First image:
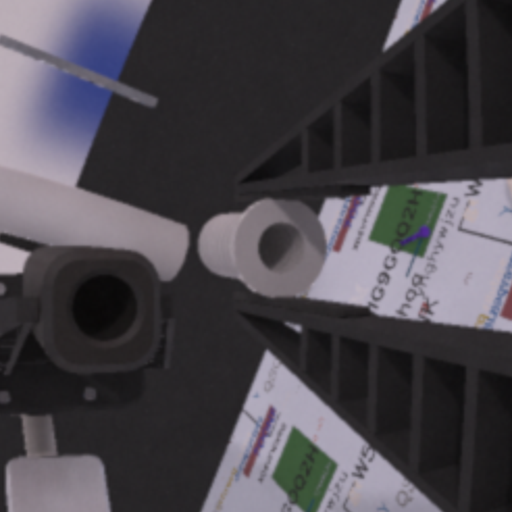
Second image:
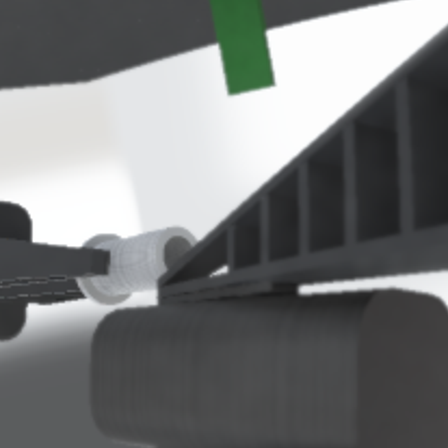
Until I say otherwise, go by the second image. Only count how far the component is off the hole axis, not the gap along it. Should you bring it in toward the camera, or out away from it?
In toward the camera
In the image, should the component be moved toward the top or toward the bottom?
Bottom
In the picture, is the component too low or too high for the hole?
It's too high in the picture.
